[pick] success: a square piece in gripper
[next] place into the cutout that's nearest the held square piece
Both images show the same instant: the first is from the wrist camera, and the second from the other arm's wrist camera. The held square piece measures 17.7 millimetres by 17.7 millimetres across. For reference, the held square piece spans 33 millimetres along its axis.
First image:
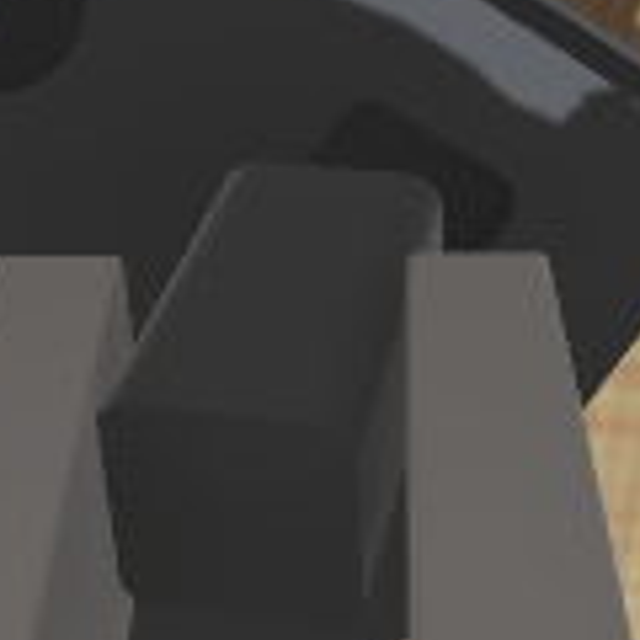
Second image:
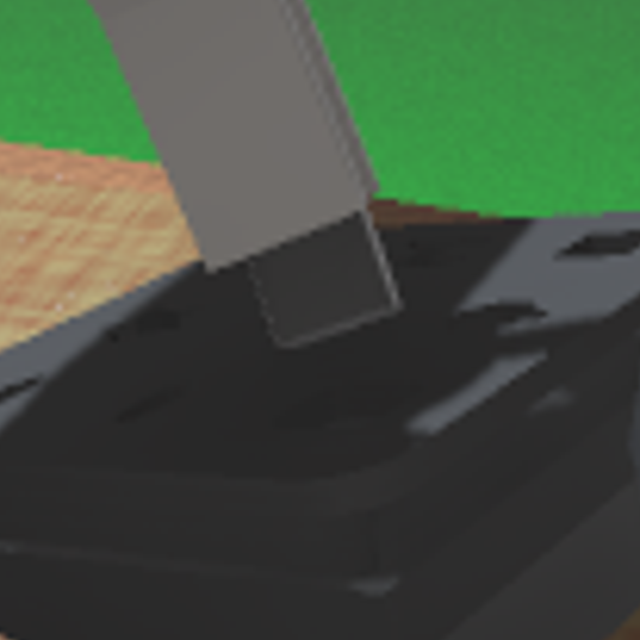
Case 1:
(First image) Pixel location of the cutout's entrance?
(387, 224)

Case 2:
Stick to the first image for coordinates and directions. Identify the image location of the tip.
(335, 263)

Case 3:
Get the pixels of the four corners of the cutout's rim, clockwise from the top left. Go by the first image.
(357, 87), (530, 191), (415, 351), (244, 258)

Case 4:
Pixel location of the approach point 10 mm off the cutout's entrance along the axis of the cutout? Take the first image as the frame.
(402, 269)

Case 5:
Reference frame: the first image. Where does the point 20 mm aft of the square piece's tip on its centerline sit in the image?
(275, 407)

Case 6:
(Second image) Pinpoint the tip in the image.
(340, 327)

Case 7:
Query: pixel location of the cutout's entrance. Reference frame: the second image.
(347, 405)

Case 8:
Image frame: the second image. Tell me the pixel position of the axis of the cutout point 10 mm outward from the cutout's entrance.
(332, 339)

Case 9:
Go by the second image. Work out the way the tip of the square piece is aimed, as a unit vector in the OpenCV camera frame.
[0.32, 0.94, -0.09]

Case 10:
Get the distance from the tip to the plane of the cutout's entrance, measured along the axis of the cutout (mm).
10.0 mm

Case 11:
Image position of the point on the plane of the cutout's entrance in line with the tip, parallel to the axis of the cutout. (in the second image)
(355, 392)

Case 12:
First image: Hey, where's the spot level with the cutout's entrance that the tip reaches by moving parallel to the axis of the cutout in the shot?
(324, 217)

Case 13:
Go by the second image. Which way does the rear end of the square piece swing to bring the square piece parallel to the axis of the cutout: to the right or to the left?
right

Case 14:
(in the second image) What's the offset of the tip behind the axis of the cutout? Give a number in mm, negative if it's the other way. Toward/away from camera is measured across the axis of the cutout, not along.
5.3

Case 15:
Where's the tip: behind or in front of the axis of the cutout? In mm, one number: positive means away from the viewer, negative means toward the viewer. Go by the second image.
5.3

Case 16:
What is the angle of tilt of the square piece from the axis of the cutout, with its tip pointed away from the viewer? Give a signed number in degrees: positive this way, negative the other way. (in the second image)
-19

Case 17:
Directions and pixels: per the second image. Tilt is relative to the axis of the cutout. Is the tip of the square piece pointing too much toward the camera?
Yes

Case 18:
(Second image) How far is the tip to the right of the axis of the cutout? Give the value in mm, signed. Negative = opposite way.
1.6

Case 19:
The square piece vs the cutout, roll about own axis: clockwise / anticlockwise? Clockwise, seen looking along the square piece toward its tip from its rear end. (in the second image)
anticlockwise

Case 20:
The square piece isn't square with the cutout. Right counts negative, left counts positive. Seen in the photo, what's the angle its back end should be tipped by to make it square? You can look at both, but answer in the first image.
-19°

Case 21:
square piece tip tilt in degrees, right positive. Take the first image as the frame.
19
